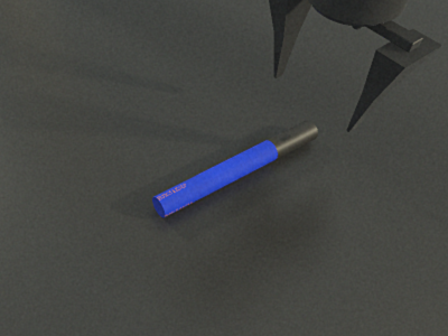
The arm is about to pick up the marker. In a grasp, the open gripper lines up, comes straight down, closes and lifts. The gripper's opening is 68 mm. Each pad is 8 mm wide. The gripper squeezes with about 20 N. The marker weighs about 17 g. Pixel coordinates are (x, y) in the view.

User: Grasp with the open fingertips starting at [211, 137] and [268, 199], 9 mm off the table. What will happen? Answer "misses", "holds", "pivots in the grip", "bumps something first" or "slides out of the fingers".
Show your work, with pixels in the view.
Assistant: Way in: clear.
The fingers overlap it by 7 mm from their tips.
Width at the pads: 15 mm
Once gripped, the pads press on it about 5° from head-on.
Weight: about 17 g
Center of mass: [238, 166], 1 mm horizontally from the middle of where it's gripped
The pads can hold that.
Answer: holds
